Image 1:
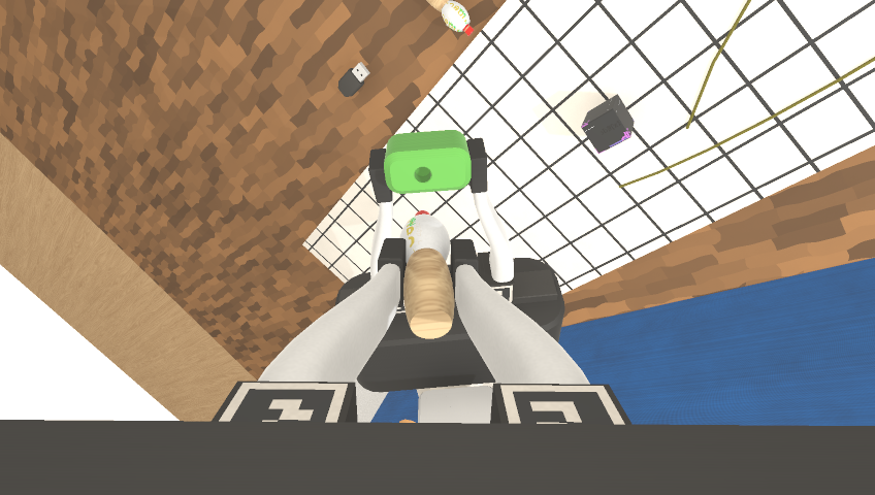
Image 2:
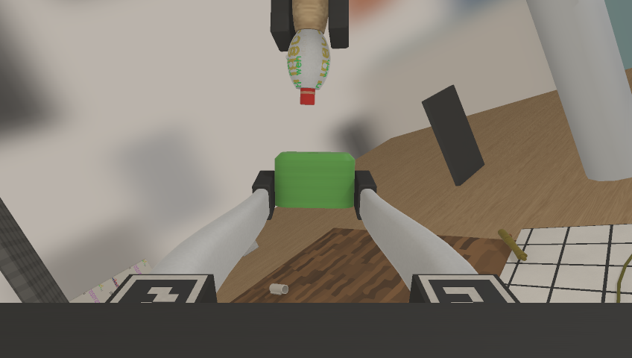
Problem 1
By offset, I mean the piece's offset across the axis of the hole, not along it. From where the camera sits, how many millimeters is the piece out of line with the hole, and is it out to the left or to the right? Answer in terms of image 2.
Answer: 1 mm, to the left
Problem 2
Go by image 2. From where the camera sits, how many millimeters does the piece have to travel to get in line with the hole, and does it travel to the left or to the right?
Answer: 1 mm, to the right
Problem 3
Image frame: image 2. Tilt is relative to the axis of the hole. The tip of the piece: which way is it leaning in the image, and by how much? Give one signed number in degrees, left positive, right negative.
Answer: 2°
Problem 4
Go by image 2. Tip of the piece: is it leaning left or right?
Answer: Left.
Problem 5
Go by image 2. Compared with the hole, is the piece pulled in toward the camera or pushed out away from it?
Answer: Pulled in
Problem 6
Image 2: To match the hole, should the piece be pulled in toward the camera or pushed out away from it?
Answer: Pushed out
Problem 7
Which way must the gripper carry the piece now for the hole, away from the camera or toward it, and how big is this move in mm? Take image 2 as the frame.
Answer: Away from the camera, 7 mm.
